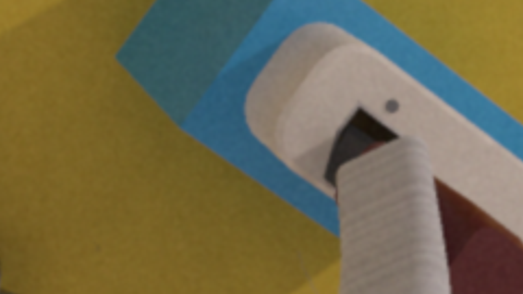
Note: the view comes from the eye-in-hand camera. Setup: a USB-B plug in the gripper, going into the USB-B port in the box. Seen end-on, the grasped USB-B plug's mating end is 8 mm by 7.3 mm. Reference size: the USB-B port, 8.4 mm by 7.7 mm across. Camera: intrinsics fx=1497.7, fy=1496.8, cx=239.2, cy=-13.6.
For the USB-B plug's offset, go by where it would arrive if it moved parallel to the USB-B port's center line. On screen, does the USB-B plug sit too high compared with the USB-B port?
No
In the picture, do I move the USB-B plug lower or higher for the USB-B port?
Move it higher in the picture.
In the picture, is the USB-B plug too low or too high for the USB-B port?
It's too low in the picture.
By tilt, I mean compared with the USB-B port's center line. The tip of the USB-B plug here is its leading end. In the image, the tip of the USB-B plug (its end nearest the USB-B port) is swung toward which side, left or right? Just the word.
right
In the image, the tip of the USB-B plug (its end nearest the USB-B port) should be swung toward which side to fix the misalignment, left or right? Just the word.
left
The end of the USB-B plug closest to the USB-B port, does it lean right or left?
It leans right.
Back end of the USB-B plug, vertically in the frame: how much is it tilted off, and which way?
3°, up
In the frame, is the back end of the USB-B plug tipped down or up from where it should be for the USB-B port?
up
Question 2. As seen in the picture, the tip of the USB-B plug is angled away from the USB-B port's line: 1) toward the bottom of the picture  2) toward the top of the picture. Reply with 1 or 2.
1
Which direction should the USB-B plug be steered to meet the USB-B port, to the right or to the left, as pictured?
It should be steered to the right.
